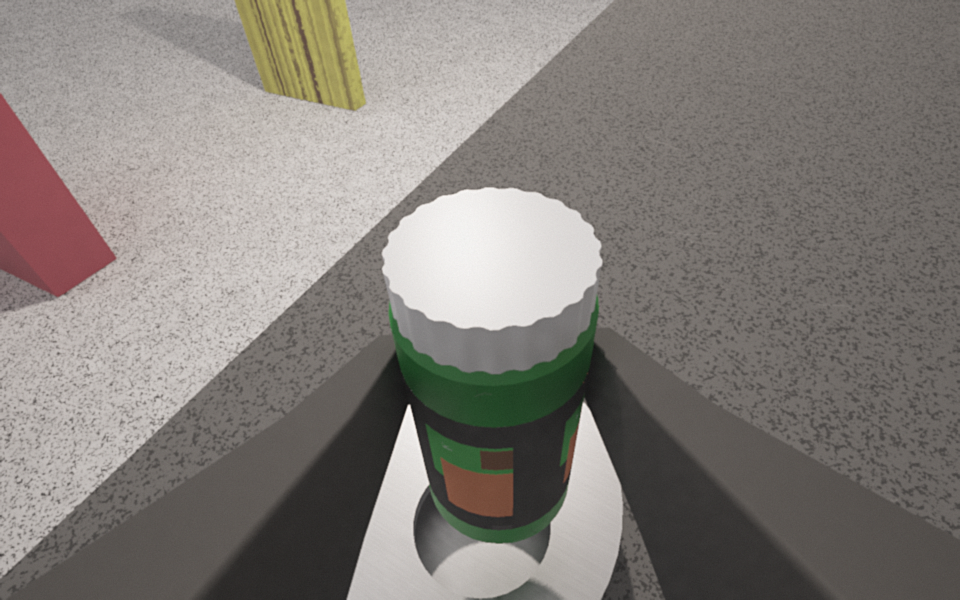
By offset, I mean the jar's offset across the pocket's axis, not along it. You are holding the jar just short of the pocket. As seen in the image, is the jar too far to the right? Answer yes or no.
Yes
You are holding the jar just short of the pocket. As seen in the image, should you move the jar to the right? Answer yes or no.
No
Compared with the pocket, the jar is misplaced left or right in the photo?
Right
